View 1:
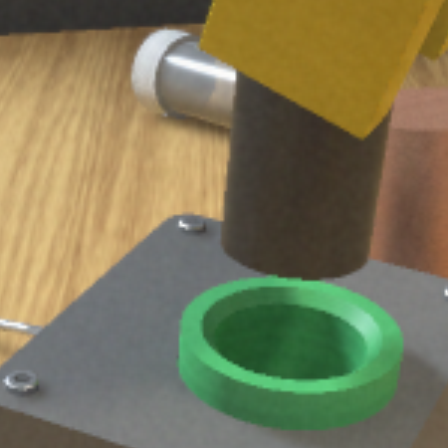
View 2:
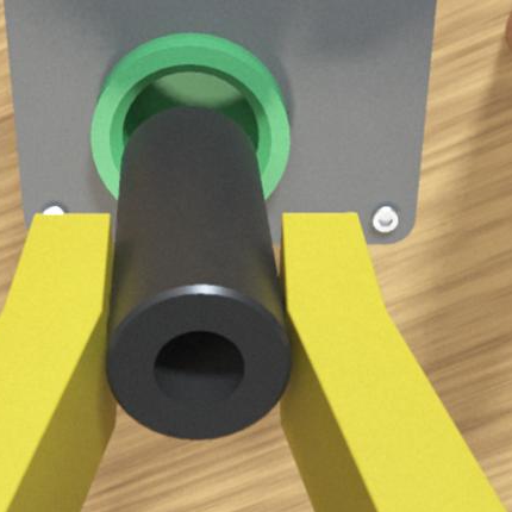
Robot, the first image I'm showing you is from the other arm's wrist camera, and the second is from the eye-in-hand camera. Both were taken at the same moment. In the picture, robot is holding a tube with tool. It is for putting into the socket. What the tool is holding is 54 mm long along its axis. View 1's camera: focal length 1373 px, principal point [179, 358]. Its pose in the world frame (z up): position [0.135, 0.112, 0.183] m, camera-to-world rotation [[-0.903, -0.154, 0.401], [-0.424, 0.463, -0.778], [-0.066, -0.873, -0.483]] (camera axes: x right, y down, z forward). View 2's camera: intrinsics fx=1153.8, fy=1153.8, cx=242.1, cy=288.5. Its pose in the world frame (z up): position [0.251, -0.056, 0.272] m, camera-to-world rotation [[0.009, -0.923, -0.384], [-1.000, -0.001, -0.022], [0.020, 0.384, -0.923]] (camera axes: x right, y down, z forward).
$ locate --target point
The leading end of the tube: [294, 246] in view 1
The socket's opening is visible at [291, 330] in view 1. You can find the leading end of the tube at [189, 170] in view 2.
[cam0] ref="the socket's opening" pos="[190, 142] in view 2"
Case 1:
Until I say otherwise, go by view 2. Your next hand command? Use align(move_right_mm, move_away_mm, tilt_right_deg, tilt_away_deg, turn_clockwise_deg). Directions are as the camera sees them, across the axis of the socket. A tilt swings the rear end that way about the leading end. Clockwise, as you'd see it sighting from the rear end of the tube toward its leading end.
align(-0.1, 1.0, -2, 0, 0)
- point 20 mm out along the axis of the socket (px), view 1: [305, 206]
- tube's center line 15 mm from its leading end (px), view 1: [307, 145]
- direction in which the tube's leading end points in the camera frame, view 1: [-0.07, 0.86, 0.50]
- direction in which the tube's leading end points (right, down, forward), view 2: [-0.06, -0.50, 0.86]
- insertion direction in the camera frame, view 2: [-0.02, -0.50, 0.86]
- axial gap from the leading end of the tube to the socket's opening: 14 mm
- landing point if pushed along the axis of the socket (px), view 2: [191, 136]
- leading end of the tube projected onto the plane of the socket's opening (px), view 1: [285, 328]
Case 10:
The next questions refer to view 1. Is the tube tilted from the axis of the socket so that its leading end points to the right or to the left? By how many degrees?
left, 1°
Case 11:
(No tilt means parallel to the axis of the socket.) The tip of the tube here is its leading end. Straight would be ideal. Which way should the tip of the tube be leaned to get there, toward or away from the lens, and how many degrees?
Away from the lens, 2°
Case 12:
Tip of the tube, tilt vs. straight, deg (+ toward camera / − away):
2°
